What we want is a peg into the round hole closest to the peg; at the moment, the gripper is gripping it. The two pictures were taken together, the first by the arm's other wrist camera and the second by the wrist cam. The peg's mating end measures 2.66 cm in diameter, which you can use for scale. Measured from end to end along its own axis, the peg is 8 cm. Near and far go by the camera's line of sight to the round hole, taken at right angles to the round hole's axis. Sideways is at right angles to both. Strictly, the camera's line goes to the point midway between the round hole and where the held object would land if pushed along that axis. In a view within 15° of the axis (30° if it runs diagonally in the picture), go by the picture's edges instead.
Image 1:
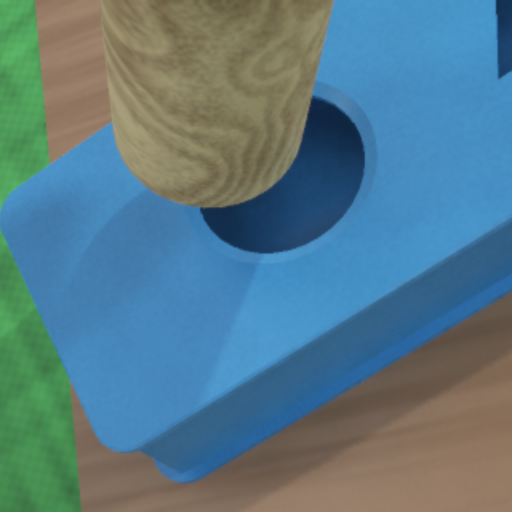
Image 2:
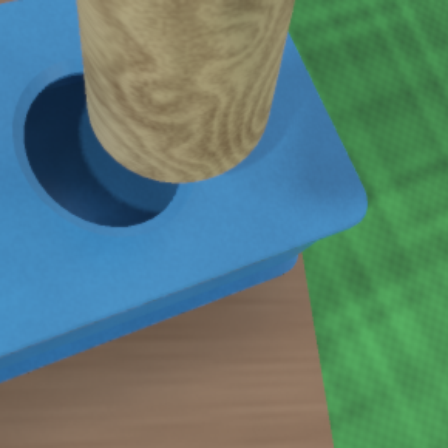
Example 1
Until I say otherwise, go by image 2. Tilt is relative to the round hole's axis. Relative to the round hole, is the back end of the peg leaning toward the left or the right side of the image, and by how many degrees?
Toward the left side, 18.6 degrees
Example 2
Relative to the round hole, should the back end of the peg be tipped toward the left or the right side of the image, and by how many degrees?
Toward the right side, 18.6 degrees
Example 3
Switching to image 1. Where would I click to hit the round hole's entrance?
[275, 169]
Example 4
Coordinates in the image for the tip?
[207, 121]
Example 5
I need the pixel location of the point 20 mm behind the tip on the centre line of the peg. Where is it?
[213, 34]
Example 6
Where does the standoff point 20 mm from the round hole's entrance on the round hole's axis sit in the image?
[234, 101]
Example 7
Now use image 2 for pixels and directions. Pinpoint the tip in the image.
[178, 100]
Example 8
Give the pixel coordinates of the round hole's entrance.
[107, 145]
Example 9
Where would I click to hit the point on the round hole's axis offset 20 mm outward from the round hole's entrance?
[155, 80]
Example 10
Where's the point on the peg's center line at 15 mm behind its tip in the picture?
[182, 38]
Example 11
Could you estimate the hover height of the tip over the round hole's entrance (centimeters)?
1.65 cm
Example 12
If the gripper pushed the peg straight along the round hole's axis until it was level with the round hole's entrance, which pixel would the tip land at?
[137, 151]
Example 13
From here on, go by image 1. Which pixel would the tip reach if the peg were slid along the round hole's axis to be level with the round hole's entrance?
[244, 174]
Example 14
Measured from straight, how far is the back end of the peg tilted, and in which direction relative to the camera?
11.0°, toward the camera
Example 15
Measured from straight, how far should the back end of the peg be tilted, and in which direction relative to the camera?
11.0°, away from the camera
